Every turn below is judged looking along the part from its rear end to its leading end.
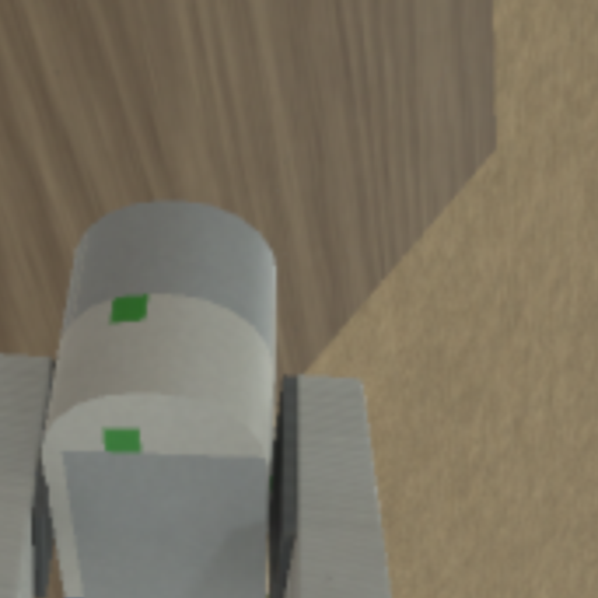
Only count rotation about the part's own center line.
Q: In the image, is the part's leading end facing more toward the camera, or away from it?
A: away

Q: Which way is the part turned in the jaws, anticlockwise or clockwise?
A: anticlockwise
